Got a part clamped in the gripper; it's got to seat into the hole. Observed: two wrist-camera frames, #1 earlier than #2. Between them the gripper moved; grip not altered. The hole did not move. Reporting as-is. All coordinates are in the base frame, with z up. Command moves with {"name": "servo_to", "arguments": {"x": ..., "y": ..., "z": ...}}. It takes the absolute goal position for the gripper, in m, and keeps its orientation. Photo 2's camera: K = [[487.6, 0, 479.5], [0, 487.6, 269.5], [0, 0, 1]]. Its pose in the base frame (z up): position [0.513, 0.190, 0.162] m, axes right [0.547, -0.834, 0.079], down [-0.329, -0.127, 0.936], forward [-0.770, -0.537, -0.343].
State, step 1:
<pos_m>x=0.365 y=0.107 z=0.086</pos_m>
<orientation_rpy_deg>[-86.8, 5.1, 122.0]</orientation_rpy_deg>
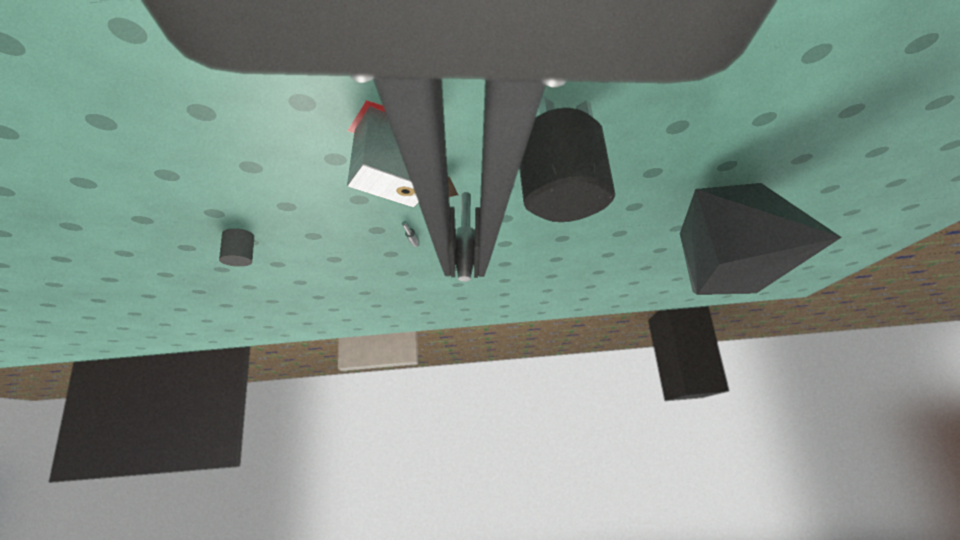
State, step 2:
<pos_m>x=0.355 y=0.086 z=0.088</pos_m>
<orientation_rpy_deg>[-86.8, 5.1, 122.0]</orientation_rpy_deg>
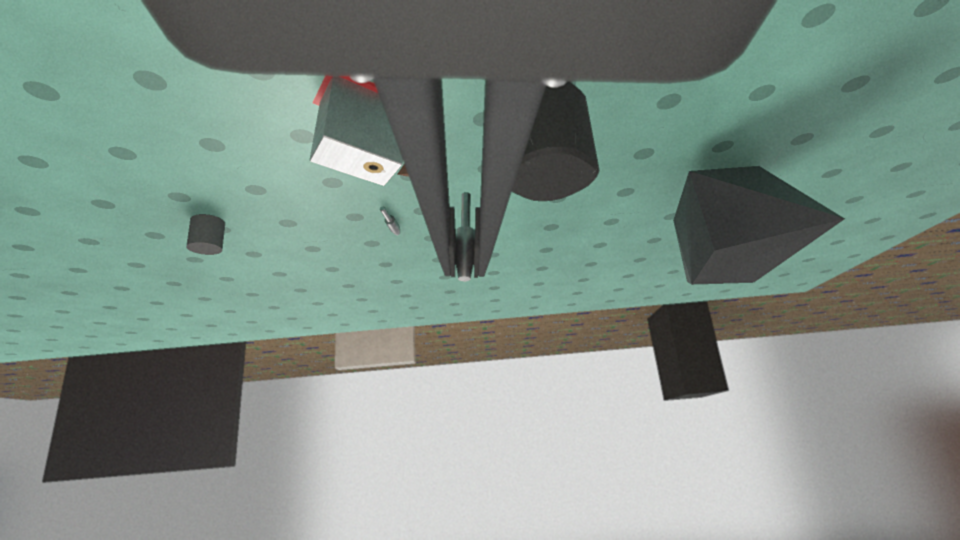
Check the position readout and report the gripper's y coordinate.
0.086 m
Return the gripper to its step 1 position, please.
{"name": "servo_to", "arguments": {"x": 0.365, "y": 0.107, "z": 0.086}}
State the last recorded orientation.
[-86.8, 5.1, 122.0]
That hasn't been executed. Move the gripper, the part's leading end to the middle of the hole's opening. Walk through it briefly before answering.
Now at x=0.355 y=0.086 z=0.088
Move by x=-0.030 y=0.030 z=-0.022
x: 0.355 - 0.030 = 0.325
y: 0.086 + 0.030 = 0.116
z: 0.088 - 0.022 = 0.066
Answer: {"name": "servo_to", "arguments": {"x": 0.325, "y": 0.116, "z": 0.066}}
